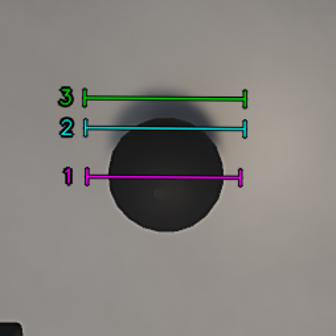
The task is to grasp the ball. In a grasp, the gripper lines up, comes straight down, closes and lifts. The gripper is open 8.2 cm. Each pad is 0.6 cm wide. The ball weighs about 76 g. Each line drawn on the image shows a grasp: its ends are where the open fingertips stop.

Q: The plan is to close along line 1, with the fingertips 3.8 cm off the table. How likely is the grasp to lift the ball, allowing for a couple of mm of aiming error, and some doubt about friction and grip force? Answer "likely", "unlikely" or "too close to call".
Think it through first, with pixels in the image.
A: Open fingertips: (87, 176) and (240, 177)
Way in: clear.
The fingers overlap it by 2.5 cm from their tips.
Width at the pads: 5.9 cm
Once gripped, the pads press on it about 10° from head-on.
Weight: about 76 g
Center of mass: (166, 174), 0.2 cm horizontally from the middle of where it's gripped
The pads can hold that.
Answer: likely
